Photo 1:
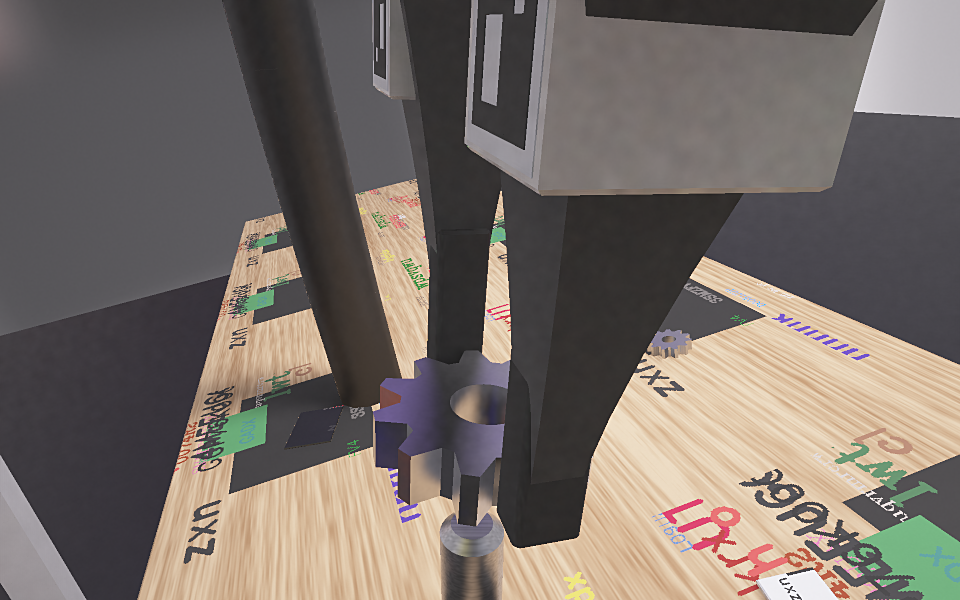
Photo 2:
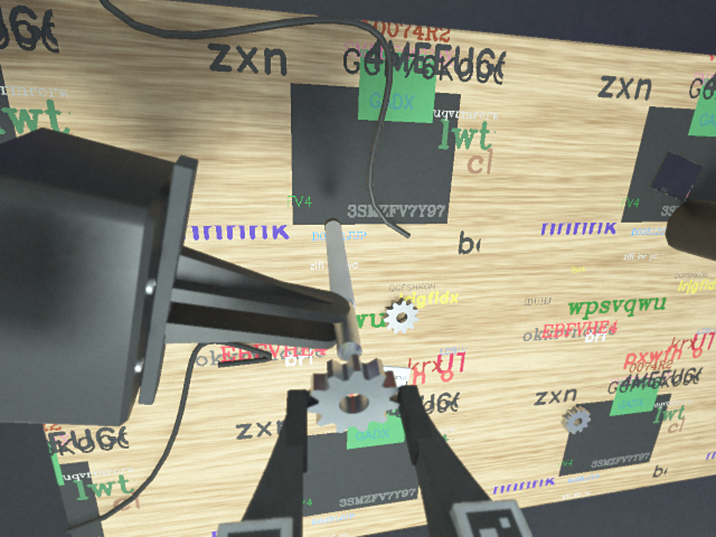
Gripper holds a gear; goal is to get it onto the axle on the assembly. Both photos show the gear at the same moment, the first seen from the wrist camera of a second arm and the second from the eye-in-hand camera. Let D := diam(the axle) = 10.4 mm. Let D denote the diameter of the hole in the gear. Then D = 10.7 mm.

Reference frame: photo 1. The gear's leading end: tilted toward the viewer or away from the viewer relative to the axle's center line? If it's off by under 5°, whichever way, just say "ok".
ok
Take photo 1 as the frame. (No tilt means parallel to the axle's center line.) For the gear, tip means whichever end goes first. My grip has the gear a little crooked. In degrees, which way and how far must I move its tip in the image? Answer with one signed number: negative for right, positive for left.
-3°
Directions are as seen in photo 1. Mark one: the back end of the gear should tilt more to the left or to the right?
left
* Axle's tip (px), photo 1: [471, 523]
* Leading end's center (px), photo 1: [483, 447]
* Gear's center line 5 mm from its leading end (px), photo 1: [485, 419]
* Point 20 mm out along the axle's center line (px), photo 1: [472, 418]
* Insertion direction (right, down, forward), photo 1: [0.00, 0.91, 0.41]
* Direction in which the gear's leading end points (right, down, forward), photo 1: [-0.06, 0.92, 0.39]
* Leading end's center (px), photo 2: [352, 386]
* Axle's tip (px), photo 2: [349, 355]
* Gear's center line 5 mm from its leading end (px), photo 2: [353, 397]
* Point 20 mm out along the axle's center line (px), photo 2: [355, 394]
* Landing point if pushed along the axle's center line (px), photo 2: [348, 358]
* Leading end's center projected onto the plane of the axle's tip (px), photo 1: [482, 523]
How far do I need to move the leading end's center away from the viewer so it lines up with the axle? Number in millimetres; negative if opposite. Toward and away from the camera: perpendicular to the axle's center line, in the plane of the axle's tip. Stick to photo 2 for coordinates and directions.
-2
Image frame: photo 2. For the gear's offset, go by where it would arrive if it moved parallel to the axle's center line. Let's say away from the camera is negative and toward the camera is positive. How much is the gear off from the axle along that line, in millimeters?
-2 mm
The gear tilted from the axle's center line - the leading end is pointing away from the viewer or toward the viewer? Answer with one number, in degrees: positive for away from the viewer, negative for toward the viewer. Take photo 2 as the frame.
-3
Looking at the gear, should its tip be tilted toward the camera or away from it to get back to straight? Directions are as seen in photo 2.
away
